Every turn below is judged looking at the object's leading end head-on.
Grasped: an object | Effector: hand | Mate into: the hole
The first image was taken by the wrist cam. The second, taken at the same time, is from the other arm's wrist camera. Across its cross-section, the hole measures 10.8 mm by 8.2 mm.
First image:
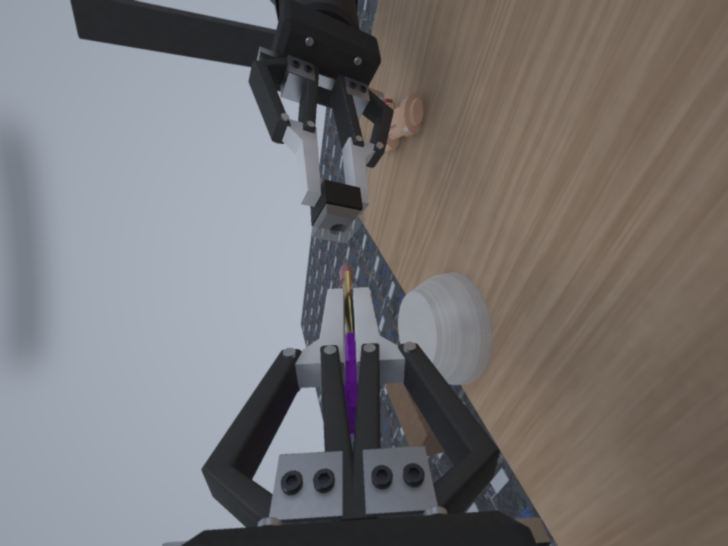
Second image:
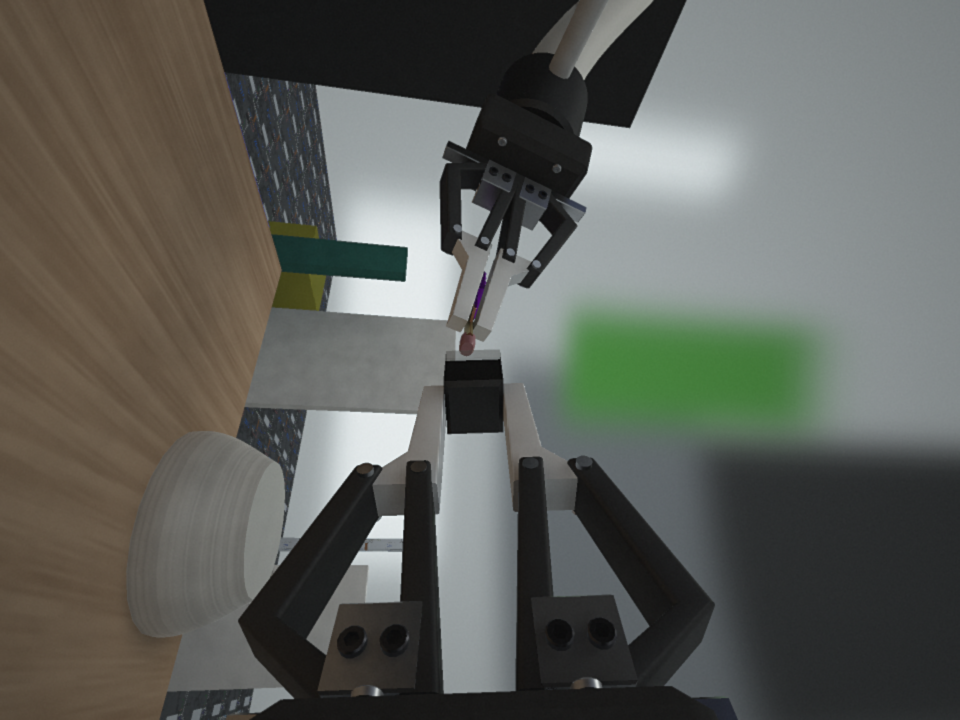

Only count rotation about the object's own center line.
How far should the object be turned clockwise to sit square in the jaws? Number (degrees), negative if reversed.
9
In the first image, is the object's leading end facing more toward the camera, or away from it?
away
